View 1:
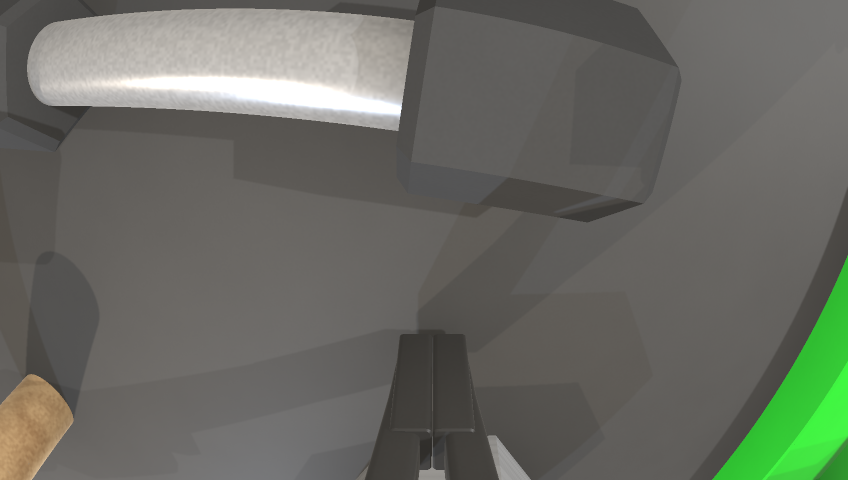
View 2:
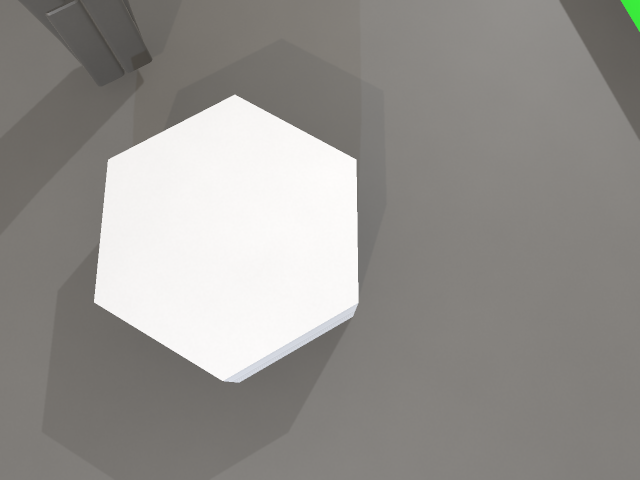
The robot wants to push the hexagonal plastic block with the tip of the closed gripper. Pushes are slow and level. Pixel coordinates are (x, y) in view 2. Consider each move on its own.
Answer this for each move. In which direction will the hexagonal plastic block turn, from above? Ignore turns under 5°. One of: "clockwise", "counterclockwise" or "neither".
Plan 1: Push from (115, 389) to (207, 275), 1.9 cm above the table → neither
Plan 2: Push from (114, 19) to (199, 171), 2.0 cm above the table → neither
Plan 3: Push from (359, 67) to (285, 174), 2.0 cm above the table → neither
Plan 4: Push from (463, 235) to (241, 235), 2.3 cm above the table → neither
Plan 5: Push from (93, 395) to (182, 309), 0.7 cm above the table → neither
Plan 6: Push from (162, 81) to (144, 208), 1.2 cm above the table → counterclockwise
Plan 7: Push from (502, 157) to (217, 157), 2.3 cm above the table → counterclockwise
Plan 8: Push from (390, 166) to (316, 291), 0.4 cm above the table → clockwise
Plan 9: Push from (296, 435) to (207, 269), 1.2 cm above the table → clockwise
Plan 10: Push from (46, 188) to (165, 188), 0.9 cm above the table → clockwise
